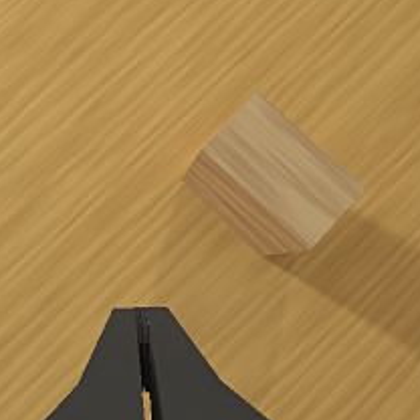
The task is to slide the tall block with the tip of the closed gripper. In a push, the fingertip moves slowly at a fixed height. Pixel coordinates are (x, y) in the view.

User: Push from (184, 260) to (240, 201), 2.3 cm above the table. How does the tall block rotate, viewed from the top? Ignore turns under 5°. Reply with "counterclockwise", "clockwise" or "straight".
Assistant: straight
